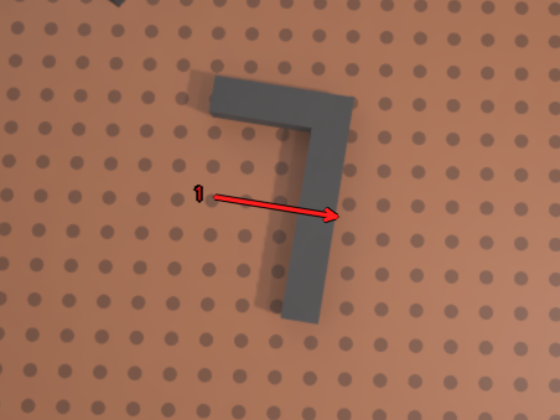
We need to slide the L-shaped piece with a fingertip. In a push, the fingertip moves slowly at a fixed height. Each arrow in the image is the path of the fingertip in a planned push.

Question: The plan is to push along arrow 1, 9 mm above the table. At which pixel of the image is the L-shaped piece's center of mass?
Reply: [300, 174]

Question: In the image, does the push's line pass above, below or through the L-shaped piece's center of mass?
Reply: Below it

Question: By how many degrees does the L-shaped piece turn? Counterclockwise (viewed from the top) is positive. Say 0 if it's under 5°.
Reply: 24
